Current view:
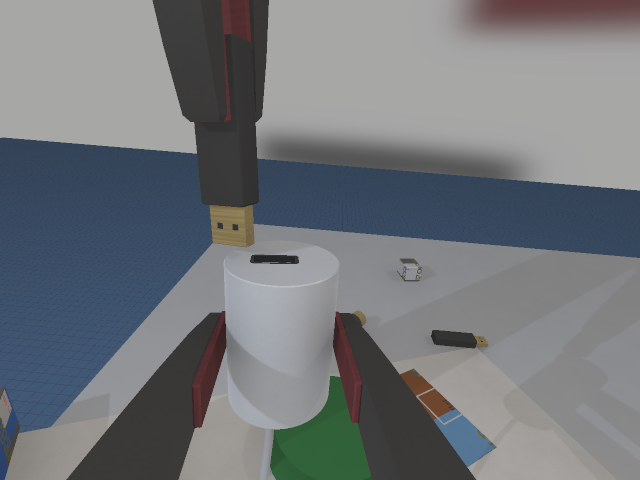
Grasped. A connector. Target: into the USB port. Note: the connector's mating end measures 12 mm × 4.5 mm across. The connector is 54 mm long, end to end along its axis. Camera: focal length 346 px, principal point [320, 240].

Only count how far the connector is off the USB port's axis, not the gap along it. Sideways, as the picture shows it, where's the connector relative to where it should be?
Too far left
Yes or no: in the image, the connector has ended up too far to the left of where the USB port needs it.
Yes
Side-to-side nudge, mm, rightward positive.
12 mm
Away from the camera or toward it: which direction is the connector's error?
Away from the camera.
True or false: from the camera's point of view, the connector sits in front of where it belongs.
False
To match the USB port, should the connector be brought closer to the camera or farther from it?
Closer
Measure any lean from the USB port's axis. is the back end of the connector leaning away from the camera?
yes
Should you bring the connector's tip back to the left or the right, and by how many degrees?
The left, 2.7°
